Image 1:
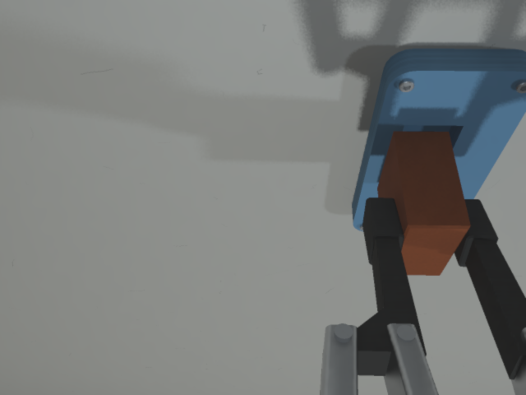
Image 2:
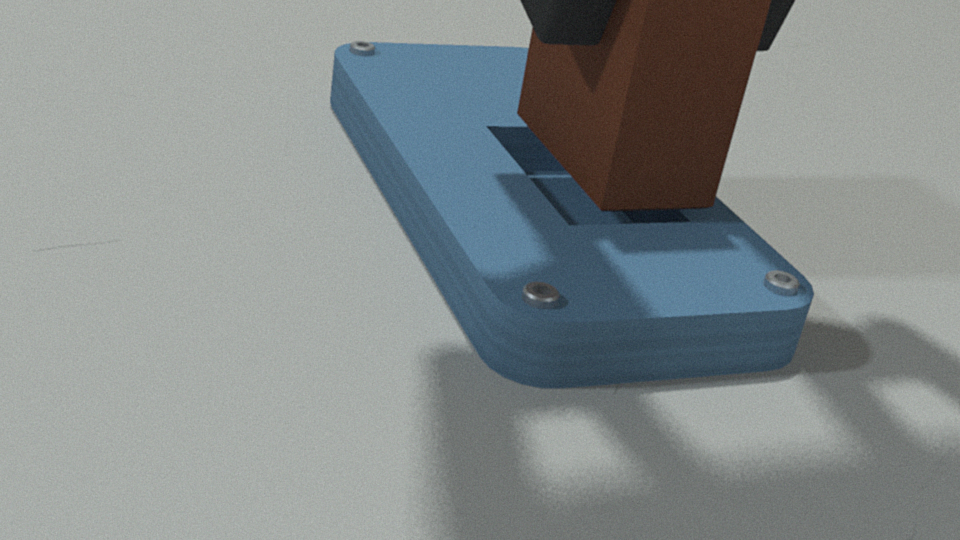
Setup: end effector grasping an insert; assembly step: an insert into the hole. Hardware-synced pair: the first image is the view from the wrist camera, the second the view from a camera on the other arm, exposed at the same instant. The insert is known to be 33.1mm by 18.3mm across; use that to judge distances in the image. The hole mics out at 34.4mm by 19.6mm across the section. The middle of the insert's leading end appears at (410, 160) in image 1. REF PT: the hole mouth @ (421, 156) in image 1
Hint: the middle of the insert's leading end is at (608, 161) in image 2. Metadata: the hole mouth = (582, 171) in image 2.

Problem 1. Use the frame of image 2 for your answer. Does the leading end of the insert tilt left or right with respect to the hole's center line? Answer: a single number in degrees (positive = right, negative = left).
-0.2
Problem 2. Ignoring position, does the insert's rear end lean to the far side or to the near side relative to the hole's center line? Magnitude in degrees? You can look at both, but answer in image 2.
Near side, 1.0°
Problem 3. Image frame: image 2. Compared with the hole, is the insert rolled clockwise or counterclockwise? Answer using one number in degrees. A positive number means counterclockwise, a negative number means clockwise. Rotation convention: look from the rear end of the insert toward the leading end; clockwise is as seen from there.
0.0
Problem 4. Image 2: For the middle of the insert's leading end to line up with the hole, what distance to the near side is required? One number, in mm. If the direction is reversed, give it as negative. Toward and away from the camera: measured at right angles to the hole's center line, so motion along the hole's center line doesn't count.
2.4
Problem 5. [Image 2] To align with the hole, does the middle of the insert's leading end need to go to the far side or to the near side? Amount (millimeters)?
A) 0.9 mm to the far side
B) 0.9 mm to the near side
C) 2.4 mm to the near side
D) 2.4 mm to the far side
C
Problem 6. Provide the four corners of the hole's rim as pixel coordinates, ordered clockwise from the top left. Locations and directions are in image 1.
(404, 125), (463, 125), (436, 184), (385, 183)
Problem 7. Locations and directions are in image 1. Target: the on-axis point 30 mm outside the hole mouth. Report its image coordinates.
(434, 229)
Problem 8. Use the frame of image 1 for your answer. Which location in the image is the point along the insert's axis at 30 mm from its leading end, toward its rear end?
(422, 232)
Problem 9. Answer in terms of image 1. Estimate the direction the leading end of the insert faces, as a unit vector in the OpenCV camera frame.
[0.03, -0.83, 0.56]
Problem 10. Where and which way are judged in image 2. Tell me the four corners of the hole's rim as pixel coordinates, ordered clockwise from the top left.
(485, 126), (593, 126), (691, 222), (569, 225)
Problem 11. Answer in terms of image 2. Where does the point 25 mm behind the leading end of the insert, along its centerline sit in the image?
(644, 4)
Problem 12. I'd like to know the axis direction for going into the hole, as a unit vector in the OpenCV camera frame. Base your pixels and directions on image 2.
[-0.15, 0.87, 0.48]
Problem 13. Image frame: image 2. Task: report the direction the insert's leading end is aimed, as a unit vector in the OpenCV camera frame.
[-0.15, 0.86, 0.49]
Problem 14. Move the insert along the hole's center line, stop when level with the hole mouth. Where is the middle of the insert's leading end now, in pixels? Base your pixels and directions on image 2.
(606, 170)
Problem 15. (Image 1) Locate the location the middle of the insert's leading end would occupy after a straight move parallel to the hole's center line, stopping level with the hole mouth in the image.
(409, 157)
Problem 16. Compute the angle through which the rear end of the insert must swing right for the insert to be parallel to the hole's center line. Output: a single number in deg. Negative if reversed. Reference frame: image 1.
-0.6
